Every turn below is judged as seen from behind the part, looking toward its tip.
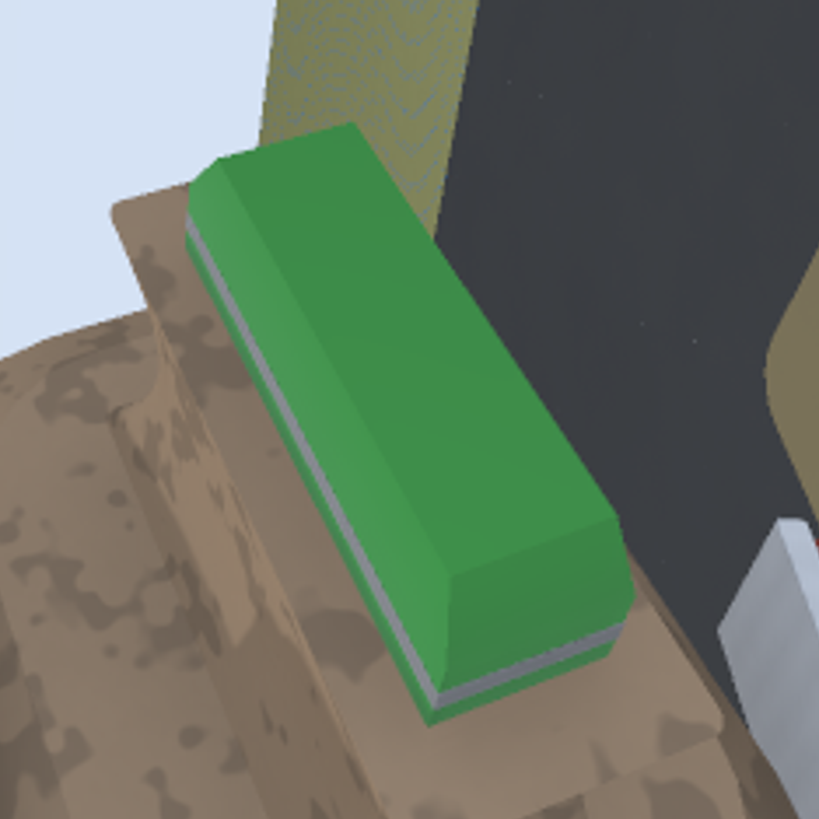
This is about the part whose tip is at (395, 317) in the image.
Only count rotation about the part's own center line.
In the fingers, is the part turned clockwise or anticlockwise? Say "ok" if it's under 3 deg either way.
clockwise

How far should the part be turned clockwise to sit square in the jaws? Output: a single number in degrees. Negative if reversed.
-19
